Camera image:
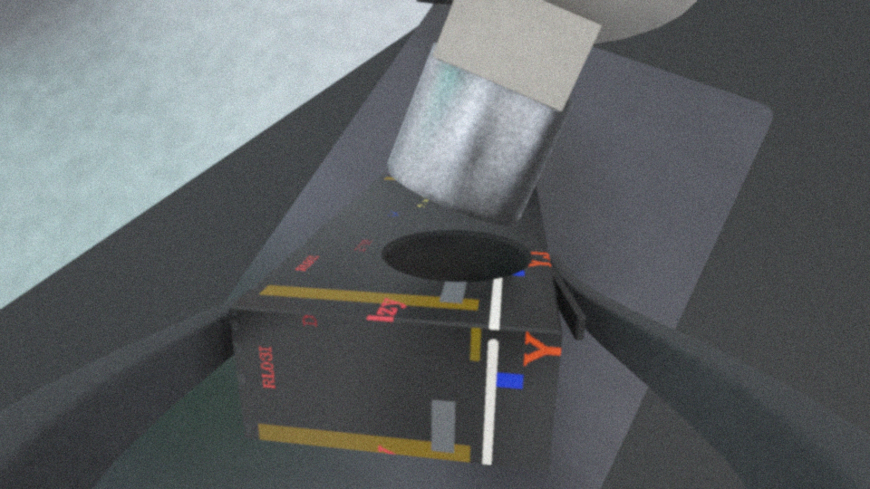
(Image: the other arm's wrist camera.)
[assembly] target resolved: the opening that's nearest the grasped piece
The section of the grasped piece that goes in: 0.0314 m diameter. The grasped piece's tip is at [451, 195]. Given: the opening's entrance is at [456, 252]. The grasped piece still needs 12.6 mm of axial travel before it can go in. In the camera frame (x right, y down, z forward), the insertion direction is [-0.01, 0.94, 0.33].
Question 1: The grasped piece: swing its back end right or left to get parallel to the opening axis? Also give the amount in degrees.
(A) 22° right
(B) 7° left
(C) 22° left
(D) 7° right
C
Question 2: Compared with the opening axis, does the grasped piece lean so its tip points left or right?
Left
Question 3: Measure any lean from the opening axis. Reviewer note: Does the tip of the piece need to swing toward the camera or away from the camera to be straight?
The tip needs to swing 4° away from the camera.
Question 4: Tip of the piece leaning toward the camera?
Yes
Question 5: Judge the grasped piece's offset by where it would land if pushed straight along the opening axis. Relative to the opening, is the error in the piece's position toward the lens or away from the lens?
Away from the lens
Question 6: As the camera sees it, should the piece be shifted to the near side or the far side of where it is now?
the near side
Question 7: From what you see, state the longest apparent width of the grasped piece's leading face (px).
136 px
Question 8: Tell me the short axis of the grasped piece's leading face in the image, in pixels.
23 px
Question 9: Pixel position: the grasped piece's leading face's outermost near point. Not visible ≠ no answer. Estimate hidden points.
[452, 210]
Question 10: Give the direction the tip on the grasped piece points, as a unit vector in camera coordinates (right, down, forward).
[-0.38, 0.89, 0.26]
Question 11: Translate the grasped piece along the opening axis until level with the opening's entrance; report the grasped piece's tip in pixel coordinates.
[450, 249]
